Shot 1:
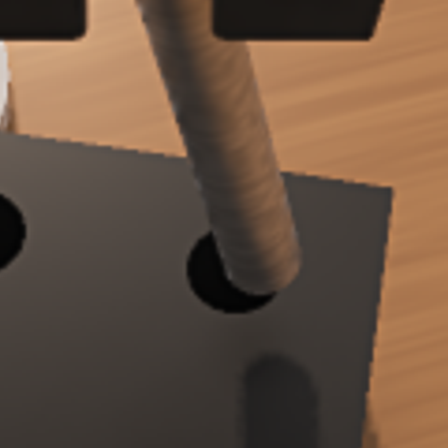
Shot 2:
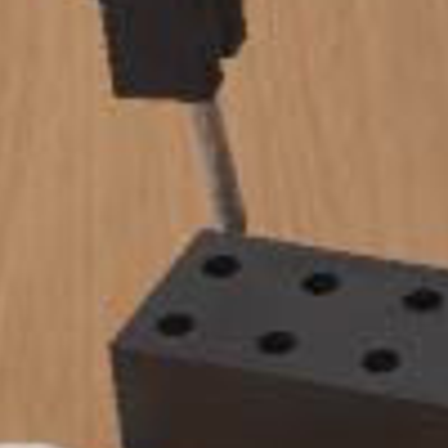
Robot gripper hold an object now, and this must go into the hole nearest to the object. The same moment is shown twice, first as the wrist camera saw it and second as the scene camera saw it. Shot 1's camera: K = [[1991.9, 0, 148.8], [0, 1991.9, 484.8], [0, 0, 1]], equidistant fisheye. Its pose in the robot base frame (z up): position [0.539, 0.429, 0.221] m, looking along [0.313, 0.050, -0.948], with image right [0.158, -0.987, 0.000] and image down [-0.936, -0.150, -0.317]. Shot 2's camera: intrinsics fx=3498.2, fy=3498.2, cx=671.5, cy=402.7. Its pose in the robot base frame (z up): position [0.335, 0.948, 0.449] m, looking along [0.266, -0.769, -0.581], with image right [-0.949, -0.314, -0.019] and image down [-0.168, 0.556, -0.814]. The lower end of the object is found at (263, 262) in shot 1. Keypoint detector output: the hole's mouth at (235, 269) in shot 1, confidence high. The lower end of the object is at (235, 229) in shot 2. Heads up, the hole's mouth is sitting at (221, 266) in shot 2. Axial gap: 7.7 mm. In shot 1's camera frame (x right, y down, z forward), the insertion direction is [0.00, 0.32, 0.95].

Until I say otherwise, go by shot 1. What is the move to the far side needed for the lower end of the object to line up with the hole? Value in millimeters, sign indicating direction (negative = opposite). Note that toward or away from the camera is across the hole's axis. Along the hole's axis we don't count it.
2.7
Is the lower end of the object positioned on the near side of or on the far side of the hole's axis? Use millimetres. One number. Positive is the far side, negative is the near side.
-2.7
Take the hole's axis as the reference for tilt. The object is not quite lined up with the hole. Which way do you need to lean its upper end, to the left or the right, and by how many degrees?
To the right, 11°
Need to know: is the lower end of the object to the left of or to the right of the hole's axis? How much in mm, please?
2.2 mm right
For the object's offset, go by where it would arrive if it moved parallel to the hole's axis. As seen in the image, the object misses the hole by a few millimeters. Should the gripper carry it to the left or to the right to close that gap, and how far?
To the left, 2.2 mm
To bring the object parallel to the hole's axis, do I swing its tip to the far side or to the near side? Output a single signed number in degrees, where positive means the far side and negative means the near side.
1
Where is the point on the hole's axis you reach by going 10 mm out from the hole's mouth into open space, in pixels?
(240, 214)
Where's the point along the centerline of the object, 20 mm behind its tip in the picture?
(224, 128)
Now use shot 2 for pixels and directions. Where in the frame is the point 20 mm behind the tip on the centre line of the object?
(215, 152)
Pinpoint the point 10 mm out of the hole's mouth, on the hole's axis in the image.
(216, 223)
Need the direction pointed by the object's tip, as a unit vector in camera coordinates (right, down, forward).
[0.09, 0.70, 0.71]
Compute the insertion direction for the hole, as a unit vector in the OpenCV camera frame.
[0.02, 0.81, 0.58]
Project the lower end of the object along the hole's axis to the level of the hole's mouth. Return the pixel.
(238, 262)
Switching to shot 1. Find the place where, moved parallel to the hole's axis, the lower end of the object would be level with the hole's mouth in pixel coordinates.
(258, 303)
